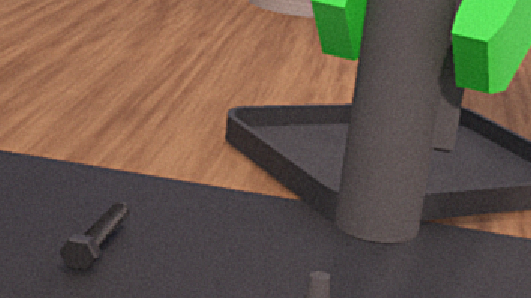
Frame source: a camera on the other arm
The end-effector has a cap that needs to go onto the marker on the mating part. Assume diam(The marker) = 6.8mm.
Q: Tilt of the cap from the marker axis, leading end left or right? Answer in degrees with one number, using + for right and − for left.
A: -1

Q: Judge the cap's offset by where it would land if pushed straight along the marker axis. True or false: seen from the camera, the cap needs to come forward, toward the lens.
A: True

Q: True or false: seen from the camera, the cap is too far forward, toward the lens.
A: False
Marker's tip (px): (320, 275)
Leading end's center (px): (376, 227)
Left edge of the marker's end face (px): (310, 274)
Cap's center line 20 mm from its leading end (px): (403, 61)
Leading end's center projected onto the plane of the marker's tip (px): (373, 242)
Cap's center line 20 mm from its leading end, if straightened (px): (401, 60)
